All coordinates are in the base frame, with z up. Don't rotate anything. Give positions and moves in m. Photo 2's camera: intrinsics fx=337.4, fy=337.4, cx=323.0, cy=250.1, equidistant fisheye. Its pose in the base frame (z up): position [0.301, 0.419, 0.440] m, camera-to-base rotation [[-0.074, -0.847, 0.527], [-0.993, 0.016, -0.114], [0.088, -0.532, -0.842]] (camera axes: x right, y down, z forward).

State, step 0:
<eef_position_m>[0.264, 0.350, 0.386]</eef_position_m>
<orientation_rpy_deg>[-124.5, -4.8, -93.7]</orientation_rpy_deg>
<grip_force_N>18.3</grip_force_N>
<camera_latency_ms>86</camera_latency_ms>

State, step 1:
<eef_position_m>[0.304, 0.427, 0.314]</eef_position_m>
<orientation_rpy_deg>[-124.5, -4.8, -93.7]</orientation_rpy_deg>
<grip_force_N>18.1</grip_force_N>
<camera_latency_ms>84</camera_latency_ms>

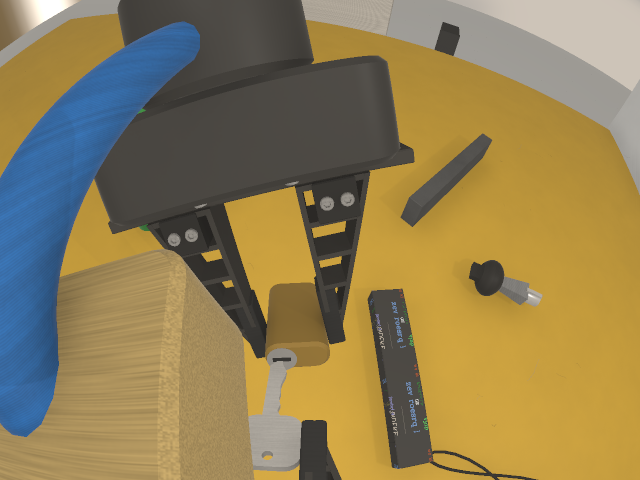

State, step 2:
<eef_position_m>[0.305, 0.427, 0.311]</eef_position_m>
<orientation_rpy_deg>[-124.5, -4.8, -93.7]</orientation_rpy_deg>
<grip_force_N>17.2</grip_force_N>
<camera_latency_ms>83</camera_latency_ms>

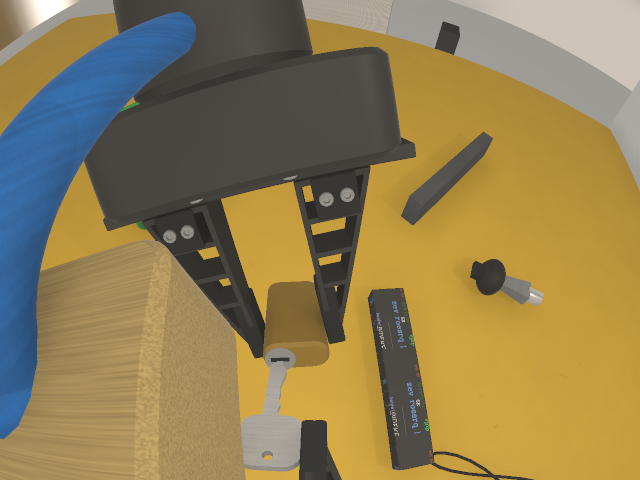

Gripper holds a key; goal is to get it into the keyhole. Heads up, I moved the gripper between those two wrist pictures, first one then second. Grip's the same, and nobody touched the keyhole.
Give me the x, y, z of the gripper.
[0.305, 0.427, 0.311]
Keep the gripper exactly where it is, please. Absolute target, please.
[0.305, 0.427, 0.311]
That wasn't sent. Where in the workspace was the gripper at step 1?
[0.304, 0.427, 0.314]
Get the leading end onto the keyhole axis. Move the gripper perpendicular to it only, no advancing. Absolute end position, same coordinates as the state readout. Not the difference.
[0.306, 0.427, 0.312]
